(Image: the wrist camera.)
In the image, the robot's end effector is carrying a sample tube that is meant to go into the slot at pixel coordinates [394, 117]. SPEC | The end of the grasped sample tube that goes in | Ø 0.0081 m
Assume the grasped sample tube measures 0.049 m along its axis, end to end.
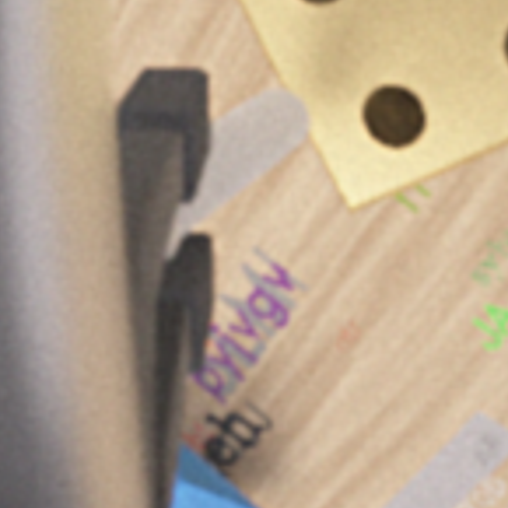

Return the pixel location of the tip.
(282, 117)
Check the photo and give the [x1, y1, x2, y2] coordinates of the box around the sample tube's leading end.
[256, 89, 309, 144]
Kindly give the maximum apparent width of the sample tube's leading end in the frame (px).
58 px
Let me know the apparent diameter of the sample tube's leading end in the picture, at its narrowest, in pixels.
51 px
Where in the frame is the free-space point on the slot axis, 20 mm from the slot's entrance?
(341, 164)
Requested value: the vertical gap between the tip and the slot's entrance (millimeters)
7.2 mm
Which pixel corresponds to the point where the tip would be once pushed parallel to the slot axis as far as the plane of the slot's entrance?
(303, 103)
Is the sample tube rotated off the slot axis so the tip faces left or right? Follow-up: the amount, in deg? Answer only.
left, 1°
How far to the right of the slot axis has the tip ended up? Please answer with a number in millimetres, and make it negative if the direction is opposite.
-12.6
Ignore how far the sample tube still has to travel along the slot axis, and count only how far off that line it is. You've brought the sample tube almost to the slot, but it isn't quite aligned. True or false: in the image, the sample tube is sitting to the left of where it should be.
True
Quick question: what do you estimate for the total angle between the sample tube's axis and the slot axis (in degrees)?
1°
